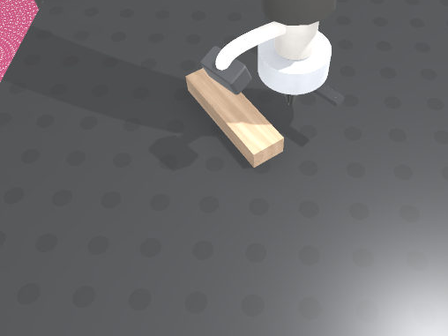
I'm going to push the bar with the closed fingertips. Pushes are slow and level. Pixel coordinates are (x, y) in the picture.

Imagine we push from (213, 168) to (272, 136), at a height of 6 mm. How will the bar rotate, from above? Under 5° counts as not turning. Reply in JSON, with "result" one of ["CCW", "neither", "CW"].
{"result": "CCW"}
